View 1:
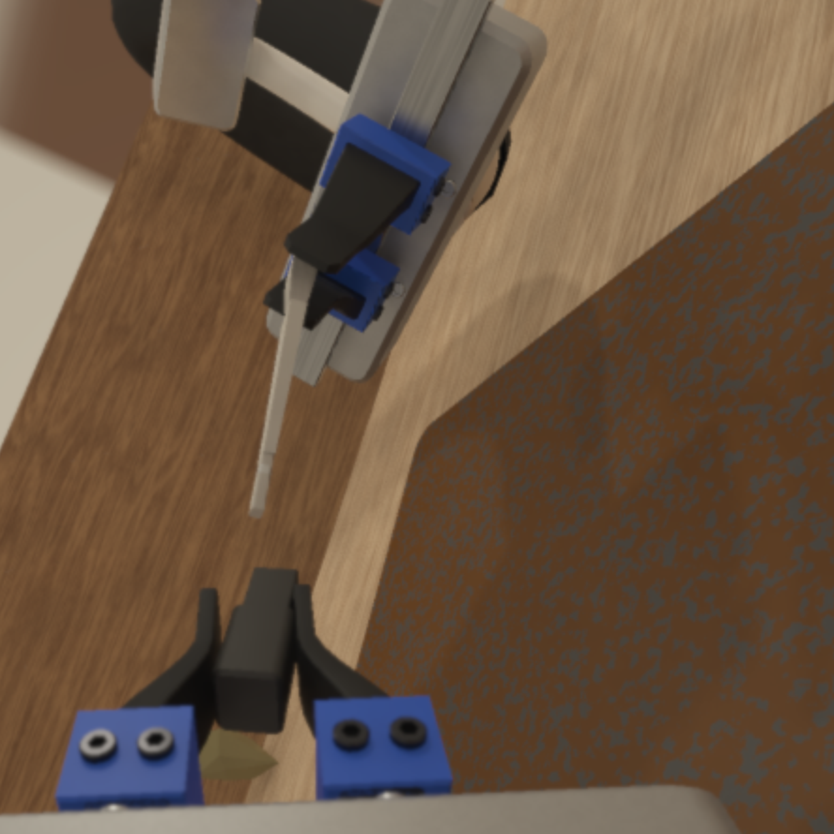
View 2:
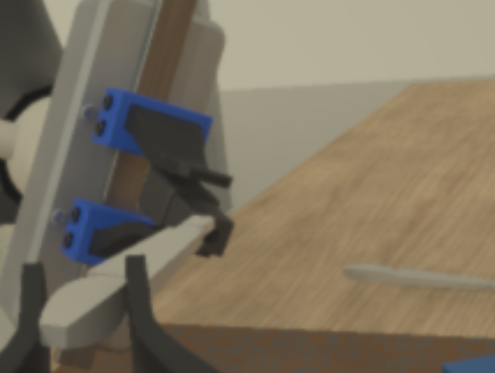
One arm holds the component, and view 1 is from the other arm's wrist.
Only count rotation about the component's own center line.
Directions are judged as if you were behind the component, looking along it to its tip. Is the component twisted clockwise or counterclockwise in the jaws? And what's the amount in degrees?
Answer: Clockwise, 5°
